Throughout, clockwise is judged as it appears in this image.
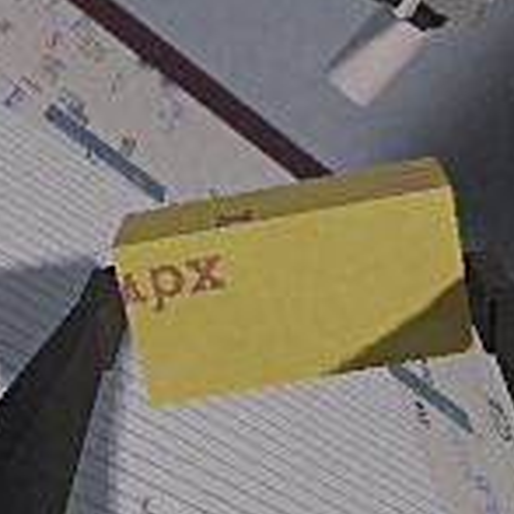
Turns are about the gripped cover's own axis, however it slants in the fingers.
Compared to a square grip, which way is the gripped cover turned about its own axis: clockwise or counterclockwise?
counterclockwise
